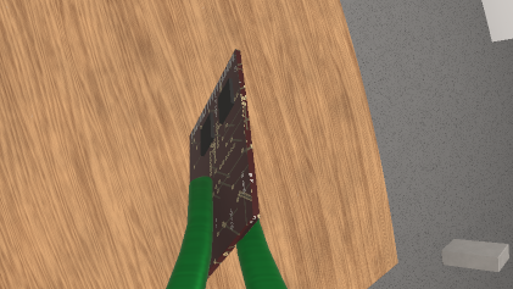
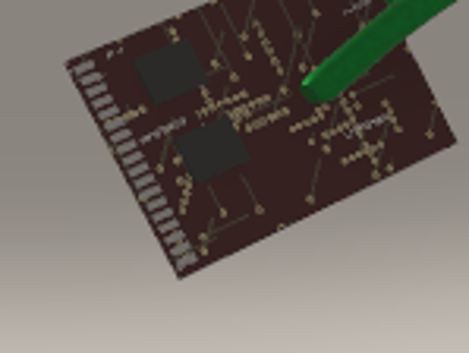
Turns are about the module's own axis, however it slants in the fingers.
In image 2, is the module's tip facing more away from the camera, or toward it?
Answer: Toward
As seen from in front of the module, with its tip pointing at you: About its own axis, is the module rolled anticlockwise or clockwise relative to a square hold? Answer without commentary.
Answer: Anticlockwise
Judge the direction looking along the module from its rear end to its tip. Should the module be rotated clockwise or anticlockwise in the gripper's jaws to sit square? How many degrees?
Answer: Anticlockwise, 25°
